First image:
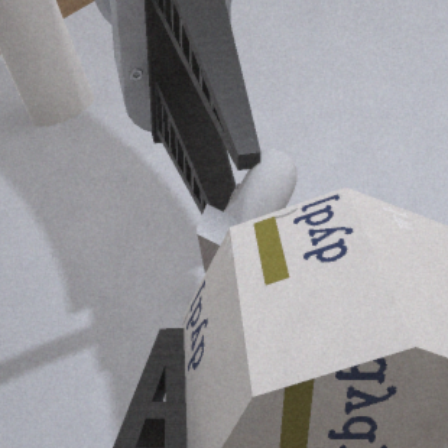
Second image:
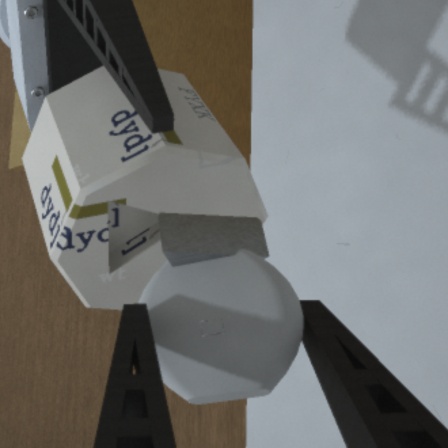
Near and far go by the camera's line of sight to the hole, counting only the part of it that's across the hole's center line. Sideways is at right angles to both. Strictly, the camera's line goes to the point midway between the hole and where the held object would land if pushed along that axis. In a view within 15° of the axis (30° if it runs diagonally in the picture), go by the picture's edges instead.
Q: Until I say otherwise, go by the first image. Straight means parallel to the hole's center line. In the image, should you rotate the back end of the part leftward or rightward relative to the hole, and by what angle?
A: Leftward, 19.9°

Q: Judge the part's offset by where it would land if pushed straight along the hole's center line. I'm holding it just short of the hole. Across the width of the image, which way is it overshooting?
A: To the left.

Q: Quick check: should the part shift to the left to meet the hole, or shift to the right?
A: It should shift to the right.

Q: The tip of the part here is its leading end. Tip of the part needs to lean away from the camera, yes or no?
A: No

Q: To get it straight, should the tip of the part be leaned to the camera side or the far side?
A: Lean it 7.8° to the camera side.

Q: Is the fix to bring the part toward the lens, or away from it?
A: Toward the lens, 6.1 mm.

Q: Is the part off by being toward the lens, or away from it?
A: Away from the lens, 6.1 mm.

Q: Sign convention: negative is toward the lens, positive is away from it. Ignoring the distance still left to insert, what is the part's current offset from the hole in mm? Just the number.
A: 6.1
